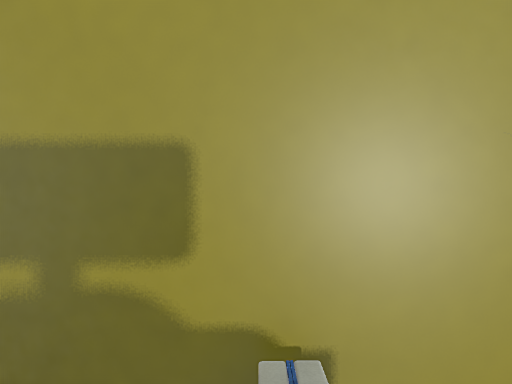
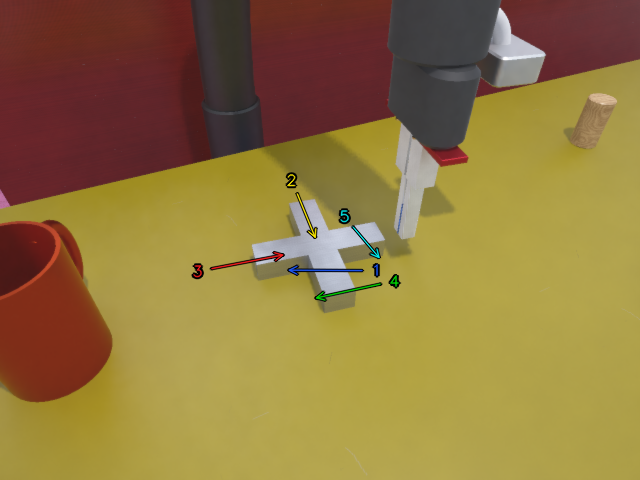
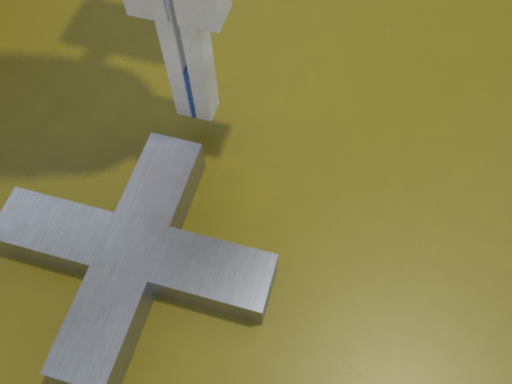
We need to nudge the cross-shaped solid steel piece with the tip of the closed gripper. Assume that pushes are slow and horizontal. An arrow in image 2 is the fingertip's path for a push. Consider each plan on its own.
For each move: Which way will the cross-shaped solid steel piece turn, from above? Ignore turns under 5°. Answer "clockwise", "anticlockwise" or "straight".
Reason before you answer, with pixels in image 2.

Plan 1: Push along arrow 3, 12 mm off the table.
Center of mass: [318, 250]
Path: [211, 268] to [282, 255]
Looking along the push, its line passes 2 mm left of the center of mass.
That leaves almost no lever to turn it.
Answer: straight

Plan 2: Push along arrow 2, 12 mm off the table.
Center of mass: [318, 250]
Path: [297, 193] to [315, 237]
Looking along the push, its line passes 1 mm left of the center of mass.
That leaves almost no lever to turn it.
Answer: straight
